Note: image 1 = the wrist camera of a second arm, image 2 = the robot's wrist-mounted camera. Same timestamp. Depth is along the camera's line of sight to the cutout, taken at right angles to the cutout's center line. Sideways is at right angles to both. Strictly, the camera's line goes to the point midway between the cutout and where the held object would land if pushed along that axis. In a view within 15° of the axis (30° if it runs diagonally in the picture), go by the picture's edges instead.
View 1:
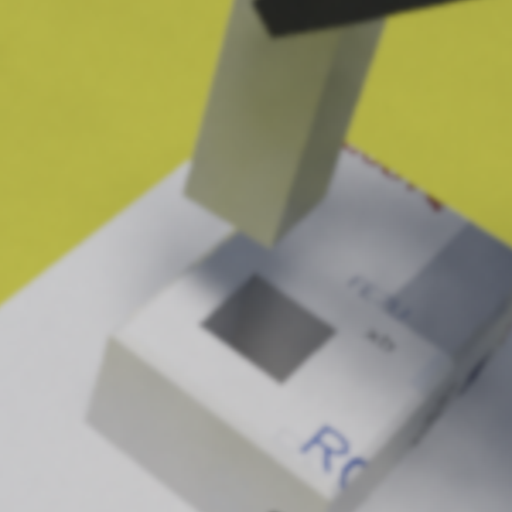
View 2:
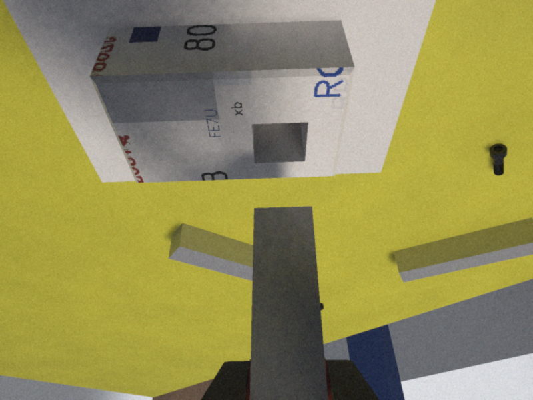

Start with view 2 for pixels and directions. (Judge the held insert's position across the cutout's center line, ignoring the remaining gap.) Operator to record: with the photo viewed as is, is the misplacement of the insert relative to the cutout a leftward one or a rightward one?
Leftward
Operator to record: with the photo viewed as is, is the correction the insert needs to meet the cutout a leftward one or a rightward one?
Rightward
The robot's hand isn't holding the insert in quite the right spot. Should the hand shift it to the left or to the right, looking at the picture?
It should shift it to the right.
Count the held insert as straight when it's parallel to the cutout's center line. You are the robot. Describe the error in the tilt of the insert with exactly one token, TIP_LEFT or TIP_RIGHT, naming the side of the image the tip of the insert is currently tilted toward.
TIP_RIGHT
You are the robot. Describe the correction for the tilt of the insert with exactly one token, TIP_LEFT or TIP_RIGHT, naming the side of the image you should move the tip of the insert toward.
TIP_LEFT
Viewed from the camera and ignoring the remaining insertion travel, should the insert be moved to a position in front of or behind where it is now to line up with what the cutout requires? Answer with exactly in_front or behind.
in_front
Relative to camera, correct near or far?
Near
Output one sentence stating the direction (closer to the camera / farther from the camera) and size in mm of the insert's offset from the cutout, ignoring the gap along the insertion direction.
The insert is 12.4 mm farther from the camera.
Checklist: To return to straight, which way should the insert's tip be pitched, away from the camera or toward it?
The tip should be pitched 3° away from the camera.
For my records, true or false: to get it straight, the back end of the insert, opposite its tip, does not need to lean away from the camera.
True
